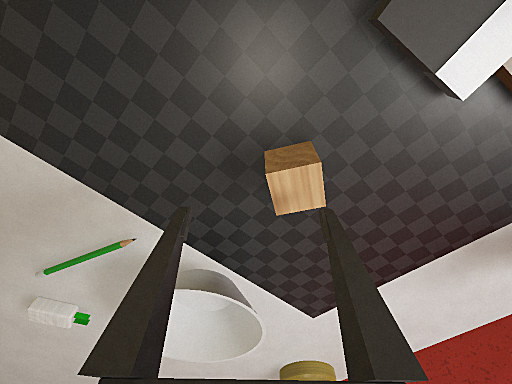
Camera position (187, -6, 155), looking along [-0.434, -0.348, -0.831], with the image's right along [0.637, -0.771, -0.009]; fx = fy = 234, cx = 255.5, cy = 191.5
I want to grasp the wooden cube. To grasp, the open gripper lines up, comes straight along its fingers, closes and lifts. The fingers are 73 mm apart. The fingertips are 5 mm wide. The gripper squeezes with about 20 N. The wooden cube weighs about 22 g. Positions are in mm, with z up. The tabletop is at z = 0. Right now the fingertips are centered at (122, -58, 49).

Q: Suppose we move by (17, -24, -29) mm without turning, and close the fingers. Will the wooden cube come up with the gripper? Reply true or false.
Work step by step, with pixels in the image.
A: Open fingertips: (245, 185) and (352, 186)
Their height above the table: 20 mm
Way in: clear.
The fingers overlap it by 15 mm from their tips.
Width at the pads: 35 mm
Once gripped, the pads press on it about 15° from head-on.
Weight: about 22 g
Center of mass: (293, 177)
The pads can hold that.
Answer: true

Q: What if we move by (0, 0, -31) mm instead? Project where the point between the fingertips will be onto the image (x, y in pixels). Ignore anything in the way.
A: (256, 182)

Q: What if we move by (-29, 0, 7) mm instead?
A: (225, 245)

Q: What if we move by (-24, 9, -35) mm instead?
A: (225, 192)

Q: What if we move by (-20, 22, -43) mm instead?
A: (215, 174)

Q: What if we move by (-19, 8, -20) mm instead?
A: (228, 202)
